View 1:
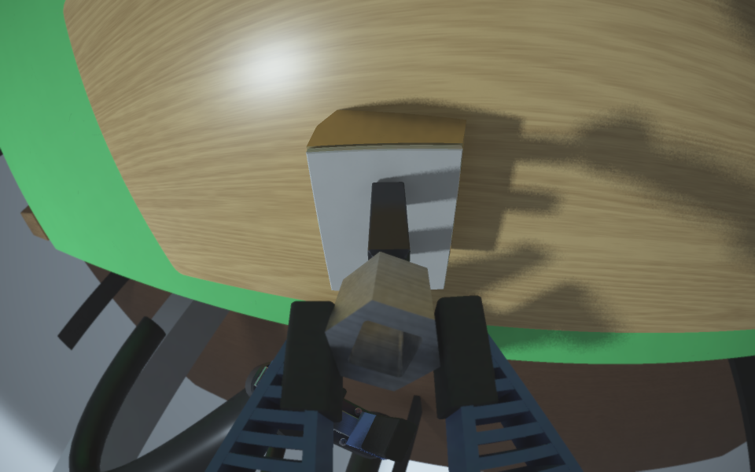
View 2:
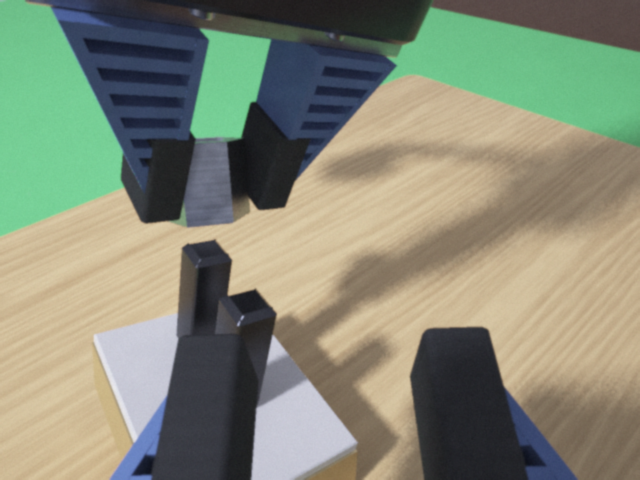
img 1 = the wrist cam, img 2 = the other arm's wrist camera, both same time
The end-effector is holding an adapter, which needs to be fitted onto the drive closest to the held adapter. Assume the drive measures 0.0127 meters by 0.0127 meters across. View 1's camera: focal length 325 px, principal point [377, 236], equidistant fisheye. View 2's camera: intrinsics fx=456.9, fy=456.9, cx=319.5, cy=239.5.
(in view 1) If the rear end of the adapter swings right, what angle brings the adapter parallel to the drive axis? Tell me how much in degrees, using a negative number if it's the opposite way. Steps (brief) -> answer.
Leading end at [388, 294]
20 mm back along its center line: [385, 340]
If it were straight, that would be at [389, 358]
The difference has a component of 3.9 px left
At about 4.35 px/mm, that's 3.9 / 4.35 = 0.9 mm
Its rear end leans asin(0.9 / 20) = 3° that way, so its leading end points right
Answer: 3
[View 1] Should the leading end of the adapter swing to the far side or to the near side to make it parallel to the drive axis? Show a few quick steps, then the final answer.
If it were straight, the adapter would be seen about 50° from end-on
It's seen about 31° from end-on
Its rear end leans 50 - 31 = 19° to the near side, so its leading end points to the far side
Answer: Near side
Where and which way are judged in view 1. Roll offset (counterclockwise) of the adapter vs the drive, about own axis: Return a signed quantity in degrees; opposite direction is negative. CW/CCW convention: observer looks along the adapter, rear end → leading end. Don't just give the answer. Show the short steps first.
Across its leading end, its midline runs from [346, 280] to [430, 307]
Matched to the drive, that would run from [344, 293] to [434, 294]
So it's rolled about 20° clockwise
Answer: -20
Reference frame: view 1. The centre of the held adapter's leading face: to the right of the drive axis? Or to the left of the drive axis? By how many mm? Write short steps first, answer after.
Leading end at [388, 294], drive at [389, 269]
Gap along the axis ≈ 11.1 mm
Pushed straight on, it lands at [388, 265]
Its miss has a component of 0.5 px left
Scale that way ≈ 3.32 px/mm
Offset = 0.5 / 3.32 = 0.2 mm
Answer: 0.2 mm left
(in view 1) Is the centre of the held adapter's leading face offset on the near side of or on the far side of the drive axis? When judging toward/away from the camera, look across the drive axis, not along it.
Near side
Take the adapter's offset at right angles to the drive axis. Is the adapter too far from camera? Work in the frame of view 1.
No
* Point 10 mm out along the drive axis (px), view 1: [389, 294]
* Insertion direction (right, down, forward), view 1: [0.02, -0.64, 0.77]
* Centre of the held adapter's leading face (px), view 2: [208, 216]
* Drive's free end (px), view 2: [207, 248]
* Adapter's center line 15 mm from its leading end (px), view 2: [203, 169]
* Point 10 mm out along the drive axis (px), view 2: [210, 222]
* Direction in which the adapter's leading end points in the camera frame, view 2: [0.03, 0.96, 0.29]
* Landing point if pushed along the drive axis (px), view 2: [205, 246]
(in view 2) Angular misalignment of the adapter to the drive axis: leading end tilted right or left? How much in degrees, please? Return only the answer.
11° right
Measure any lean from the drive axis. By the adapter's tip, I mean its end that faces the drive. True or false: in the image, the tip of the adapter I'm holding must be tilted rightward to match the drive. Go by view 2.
False
